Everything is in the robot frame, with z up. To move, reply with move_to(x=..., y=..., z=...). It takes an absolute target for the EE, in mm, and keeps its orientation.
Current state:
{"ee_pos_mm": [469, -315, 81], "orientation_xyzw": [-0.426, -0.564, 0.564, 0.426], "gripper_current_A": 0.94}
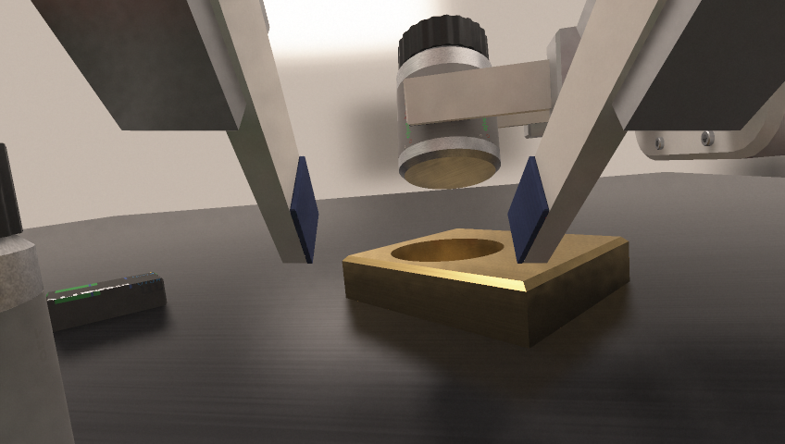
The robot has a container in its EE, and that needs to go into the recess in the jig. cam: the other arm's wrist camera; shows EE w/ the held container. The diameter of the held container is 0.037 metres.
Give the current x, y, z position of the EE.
[469, -315, 81]
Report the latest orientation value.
[-0.426, -0.564, 0.564, 0.426]
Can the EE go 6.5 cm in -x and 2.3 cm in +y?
move_to(x=404, y=-292, z=81)
